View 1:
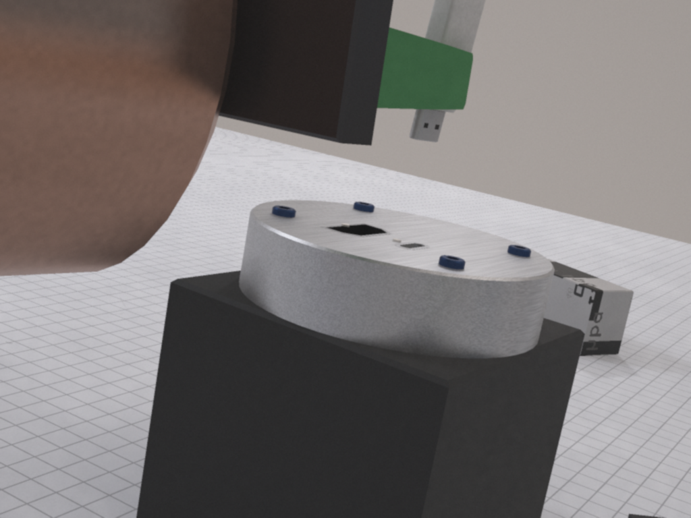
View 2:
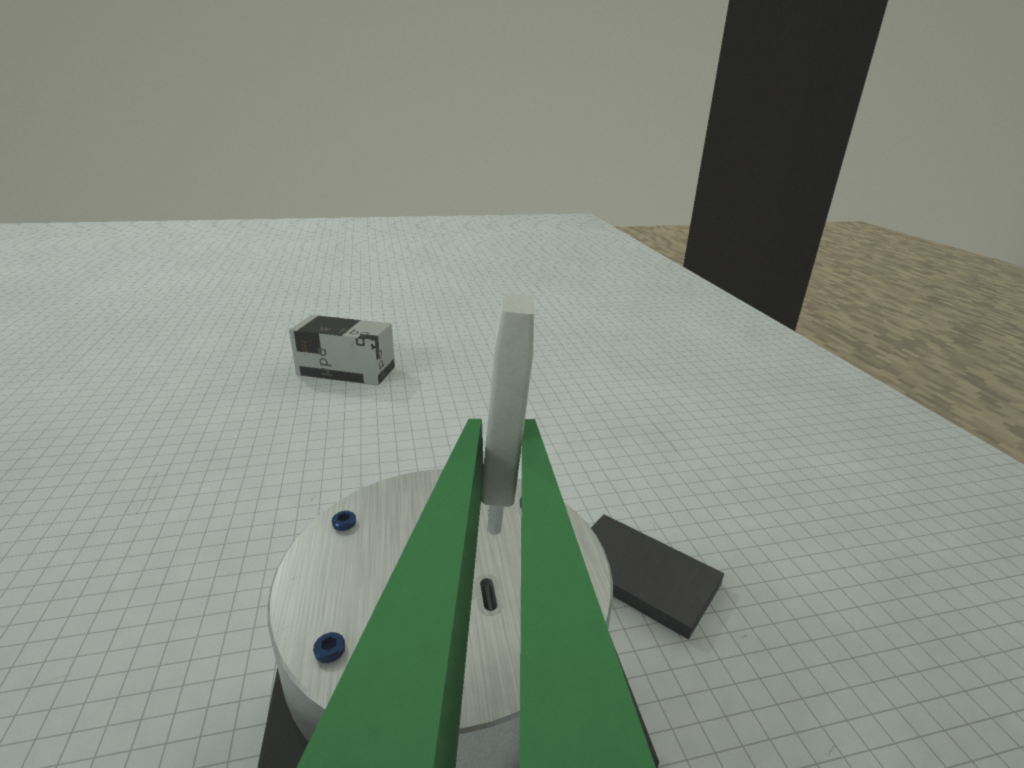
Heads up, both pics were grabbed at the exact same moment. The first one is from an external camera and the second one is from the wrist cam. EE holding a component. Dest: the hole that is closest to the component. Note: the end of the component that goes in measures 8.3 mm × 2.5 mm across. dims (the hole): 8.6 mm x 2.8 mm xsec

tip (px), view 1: (423, 139)
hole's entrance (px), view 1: (412, 245)
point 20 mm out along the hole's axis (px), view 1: (429, 157)
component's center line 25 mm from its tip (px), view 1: (454, 23)
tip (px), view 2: (494, 519)
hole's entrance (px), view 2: (488, 594)
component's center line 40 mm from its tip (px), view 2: (518, 307)
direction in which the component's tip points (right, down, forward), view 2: [-0.10, 0.89, 0.45]
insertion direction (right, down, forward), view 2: [-0.03, 0.88, 0.47]
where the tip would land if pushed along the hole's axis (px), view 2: (492, 613)
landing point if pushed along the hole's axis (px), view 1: (402, 247)

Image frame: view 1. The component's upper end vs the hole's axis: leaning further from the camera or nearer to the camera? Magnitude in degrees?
nearer, 2 degrees

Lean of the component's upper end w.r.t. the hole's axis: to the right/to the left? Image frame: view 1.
right

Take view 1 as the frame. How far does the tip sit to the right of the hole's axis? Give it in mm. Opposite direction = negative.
-2

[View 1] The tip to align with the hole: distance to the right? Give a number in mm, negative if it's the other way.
+2

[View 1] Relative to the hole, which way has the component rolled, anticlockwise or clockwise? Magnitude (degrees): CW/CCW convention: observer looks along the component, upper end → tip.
clockwise, 11 degrees

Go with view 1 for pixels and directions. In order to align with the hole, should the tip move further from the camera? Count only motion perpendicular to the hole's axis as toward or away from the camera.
yes

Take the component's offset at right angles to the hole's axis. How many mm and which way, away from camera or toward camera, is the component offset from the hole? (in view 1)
4 mm toward the camera.

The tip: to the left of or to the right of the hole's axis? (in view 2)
right
